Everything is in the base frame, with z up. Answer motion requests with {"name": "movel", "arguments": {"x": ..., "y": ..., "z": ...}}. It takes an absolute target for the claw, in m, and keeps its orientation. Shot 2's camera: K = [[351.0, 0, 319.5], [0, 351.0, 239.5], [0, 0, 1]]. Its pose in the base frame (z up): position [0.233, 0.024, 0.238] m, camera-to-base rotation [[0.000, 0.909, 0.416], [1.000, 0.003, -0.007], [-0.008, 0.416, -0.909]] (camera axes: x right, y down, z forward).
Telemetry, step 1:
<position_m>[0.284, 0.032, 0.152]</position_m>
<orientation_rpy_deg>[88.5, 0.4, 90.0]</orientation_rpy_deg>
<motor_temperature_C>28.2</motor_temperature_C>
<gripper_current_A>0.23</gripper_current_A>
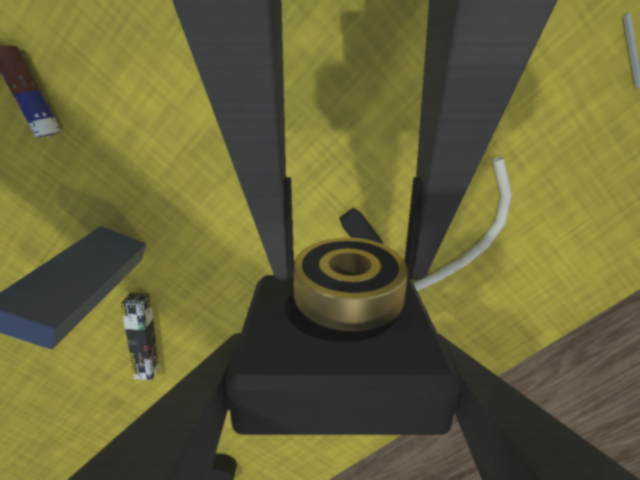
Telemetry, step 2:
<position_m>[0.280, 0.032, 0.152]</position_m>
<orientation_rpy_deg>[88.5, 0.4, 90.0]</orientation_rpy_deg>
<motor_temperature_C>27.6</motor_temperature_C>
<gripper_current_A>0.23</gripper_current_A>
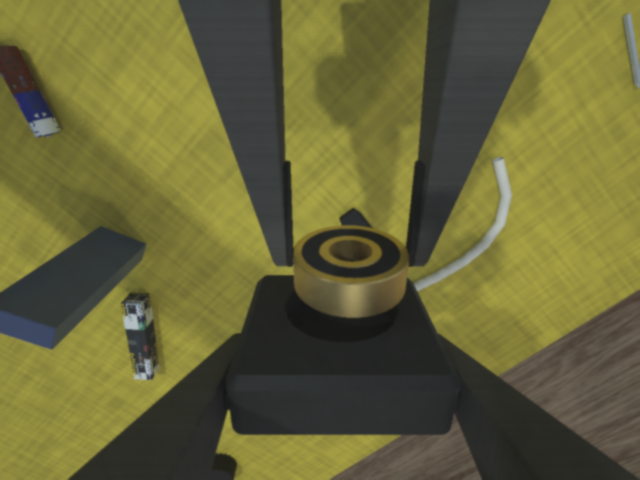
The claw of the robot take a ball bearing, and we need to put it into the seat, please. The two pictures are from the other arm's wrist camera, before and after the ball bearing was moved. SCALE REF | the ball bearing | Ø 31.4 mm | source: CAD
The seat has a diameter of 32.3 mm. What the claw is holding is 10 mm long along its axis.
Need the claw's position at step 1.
[0.284, 0.032, 0.152]

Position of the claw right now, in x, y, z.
[0.280, 0.032, 0.152]

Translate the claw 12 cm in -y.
{"name": "movel", "arguments": {"x": 0.280, "y": -0.088, "z": 0.152}}
